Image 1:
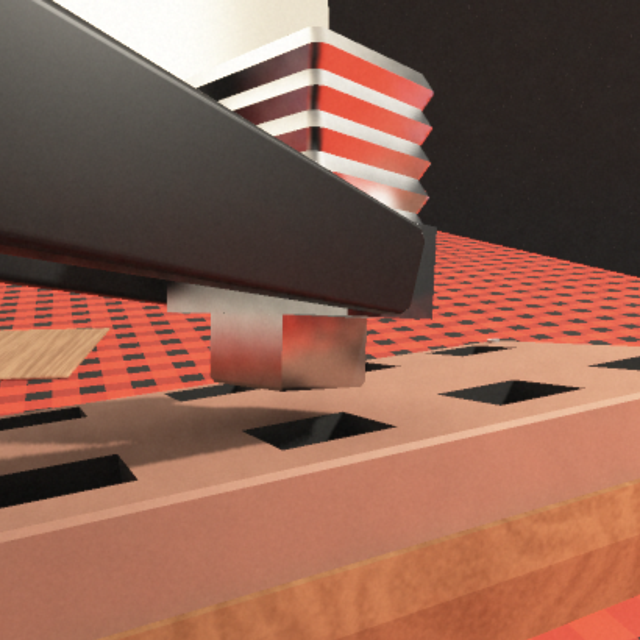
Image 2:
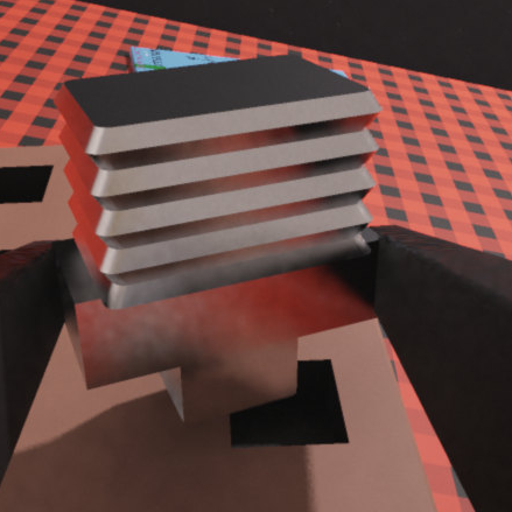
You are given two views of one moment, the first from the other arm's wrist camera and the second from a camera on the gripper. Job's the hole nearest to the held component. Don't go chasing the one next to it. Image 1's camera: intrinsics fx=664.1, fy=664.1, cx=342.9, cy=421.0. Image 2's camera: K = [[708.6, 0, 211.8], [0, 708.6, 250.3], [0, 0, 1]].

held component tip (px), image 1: [287, 384]
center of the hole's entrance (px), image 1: [316, 428]
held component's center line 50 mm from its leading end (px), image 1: [292, 129]
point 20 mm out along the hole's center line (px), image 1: [304, 323]
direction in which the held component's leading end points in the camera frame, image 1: [-0.03, 0.99, 0.14]
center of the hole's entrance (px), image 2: [284, 400]
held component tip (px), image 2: [220, 377]
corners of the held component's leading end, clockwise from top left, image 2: [153, 360], [248, 336], [292, 396], [186, 425]
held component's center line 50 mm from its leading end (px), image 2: [212, 137]
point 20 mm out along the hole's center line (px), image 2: [286, 328]
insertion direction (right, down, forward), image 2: [0.04, 0.81, 0.59]
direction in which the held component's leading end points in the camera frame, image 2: [0.03, 0.88, 0.47]
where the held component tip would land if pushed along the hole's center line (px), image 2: [221, 402]
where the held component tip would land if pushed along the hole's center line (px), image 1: [291, 419]
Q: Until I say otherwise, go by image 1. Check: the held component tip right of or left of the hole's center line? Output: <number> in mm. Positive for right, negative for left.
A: -4.7
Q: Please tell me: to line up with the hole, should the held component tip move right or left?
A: right
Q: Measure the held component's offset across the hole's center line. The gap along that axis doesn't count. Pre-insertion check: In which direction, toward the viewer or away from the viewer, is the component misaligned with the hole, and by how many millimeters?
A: Away from the viewer, 12.1 mm
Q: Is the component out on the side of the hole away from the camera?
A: Yes
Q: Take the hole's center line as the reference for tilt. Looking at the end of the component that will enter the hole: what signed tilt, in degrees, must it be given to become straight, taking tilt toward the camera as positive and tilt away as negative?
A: -3°
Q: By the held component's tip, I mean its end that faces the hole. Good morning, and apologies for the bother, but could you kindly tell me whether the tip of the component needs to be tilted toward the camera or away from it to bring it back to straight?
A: Away
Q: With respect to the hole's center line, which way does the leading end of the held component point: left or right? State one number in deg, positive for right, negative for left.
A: -8
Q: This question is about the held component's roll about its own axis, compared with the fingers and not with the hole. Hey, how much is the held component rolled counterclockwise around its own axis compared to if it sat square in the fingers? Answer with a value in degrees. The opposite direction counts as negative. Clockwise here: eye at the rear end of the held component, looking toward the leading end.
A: 19
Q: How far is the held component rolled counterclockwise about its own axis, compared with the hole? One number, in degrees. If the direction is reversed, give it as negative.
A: 19
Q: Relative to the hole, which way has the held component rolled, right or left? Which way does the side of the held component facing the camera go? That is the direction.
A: right
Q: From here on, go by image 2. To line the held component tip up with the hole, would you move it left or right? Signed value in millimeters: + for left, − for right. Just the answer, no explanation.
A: -12.9
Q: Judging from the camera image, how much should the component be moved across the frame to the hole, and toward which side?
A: 12.9 mm toward the right
